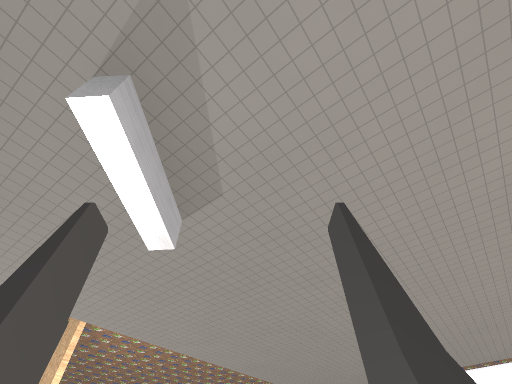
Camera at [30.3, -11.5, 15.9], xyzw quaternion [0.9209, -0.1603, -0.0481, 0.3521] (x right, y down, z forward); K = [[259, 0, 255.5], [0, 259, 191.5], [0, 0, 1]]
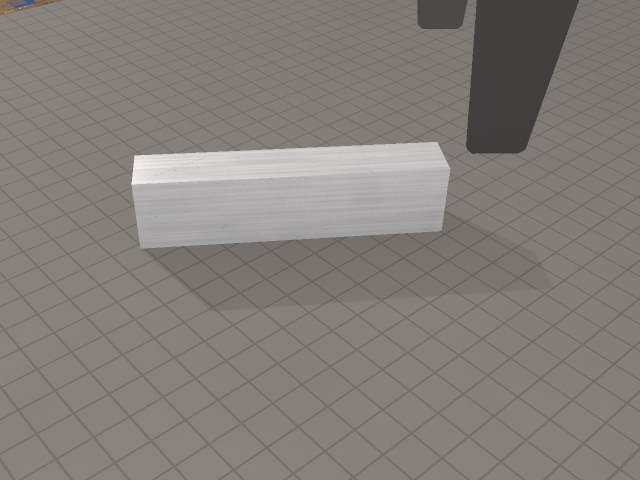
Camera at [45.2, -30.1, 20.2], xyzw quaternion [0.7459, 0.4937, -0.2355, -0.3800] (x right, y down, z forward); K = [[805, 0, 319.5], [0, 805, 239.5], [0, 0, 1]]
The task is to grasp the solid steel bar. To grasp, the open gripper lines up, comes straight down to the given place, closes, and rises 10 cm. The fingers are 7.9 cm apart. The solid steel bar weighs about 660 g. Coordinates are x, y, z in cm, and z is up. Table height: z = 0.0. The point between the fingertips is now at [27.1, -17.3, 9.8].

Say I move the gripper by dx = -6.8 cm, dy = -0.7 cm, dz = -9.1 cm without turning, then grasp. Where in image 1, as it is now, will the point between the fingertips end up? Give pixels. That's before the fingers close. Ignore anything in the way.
[142, 147]

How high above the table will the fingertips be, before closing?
0.6 cm

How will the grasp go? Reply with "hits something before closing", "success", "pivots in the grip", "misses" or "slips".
success

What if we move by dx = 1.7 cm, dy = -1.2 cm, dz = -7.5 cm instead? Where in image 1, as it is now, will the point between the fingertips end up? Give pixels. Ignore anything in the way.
[265, 126]

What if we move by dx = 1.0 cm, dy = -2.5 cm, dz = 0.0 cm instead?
[269, 249]
